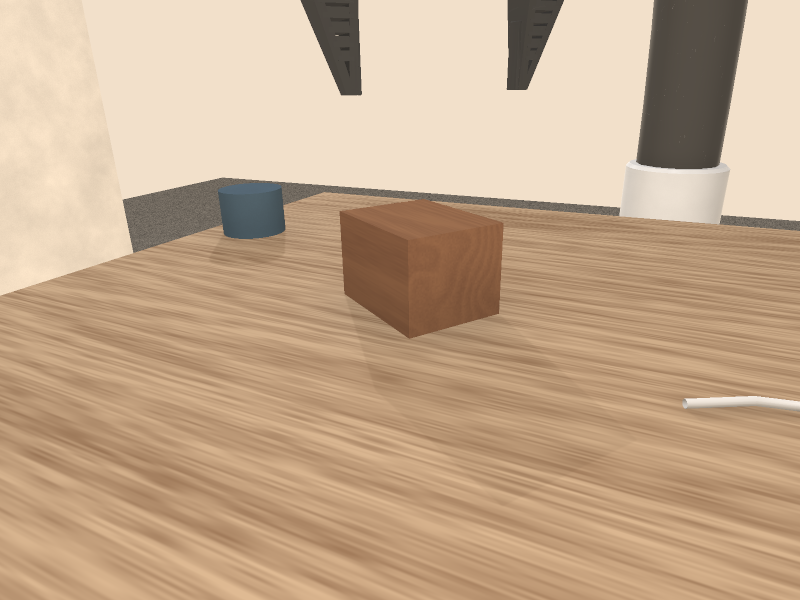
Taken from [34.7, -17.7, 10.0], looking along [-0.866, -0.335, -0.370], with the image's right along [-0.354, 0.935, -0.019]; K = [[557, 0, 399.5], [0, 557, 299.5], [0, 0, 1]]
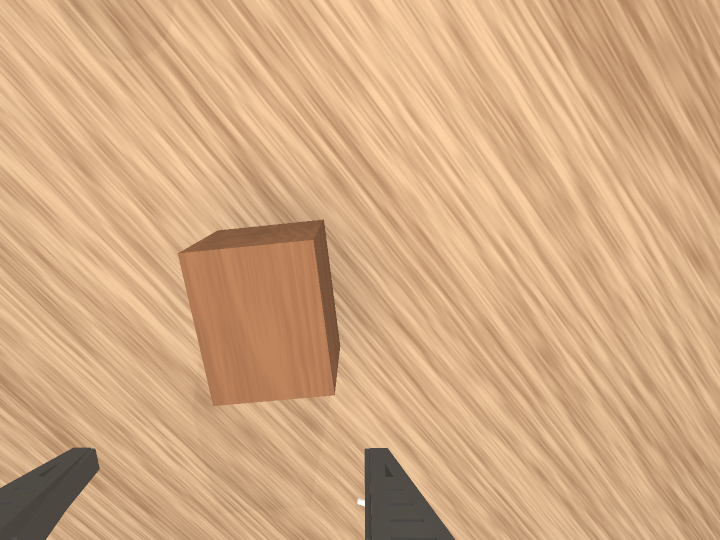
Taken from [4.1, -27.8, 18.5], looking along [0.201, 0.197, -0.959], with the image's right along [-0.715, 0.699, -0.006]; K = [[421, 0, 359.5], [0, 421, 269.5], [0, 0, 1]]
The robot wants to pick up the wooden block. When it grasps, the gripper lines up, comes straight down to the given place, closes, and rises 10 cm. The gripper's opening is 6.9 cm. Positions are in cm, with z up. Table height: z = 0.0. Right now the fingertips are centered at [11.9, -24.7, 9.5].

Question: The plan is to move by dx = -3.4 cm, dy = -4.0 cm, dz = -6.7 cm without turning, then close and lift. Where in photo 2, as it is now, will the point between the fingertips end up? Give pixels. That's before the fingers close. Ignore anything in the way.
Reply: [263, 217]

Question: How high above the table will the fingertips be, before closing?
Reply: 2.8 cm

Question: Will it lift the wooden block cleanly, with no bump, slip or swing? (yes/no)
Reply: no
